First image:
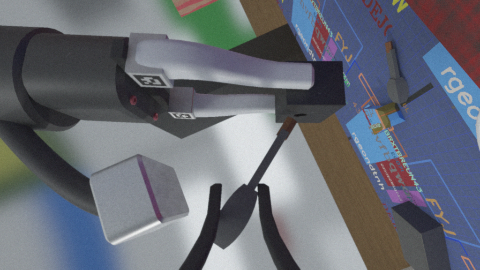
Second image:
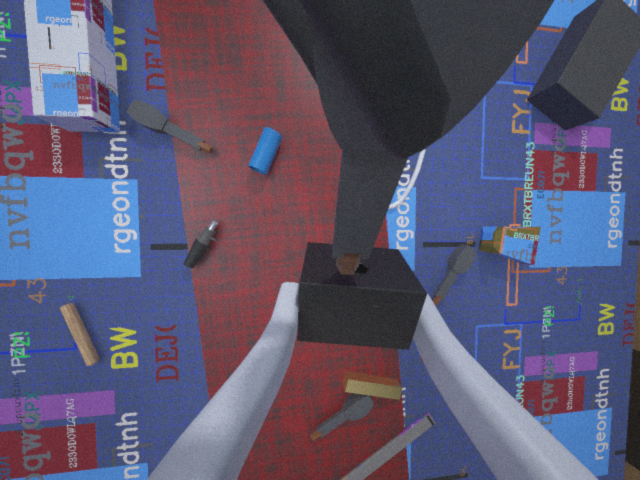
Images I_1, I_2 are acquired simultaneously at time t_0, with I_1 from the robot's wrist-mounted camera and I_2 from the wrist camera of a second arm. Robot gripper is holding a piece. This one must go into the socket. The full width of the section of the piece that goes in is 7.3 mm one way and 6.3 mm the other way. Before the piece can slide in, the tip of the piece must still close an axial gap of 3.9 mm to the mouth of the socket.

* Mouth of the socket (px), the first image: [300, 115]
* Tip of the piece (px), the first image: [291, 119]
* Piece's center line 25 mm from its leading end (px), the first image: [269, 156]
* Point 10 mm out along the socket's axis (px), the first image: [301, 132]
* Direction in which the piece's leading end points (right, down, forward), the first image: [0.53, -0.83, 0.18]
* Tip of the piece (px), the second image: [346, 265]
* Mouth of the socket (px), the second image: [357, 267]
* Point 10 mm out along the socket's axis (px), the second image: [362, 241]
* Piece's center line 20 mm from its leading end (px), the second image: [355, 228]
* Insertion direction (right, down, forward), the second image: [-0.07, 0.91, 0.41]
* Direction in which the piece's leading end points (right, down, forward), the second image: [-0.01, 0.55, 0.83]
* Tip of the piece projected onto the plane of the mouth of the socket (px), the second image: [345, 276]
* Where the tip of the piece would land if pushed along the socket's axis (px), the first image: [291, 113]
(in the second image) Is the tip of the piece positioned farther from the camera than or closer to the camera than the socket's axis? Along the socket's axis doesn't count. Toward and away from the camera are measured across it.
Closer
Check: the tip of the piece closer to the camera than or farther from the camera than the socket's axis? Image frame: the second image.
Closer
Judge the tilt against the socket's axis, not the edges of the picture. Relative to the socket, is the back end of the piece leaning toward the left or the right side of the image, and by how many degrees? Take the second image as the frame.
Toward the right side, 3.3 degrees
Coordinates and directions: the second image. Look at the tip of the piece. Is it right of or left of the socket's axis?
Left
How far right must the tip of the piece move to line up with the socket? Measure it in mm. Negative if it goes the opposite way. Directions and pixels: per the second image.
+4
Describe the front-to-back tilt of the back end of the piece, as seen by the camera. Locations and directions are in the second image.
Leaning toward the camera
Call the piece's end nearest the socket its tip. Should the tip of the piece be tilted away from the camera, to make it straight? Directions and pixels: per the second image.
No
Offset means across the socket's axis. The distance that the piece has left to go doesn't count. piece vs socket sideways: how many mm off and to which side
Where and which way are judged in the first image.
5 mm, left
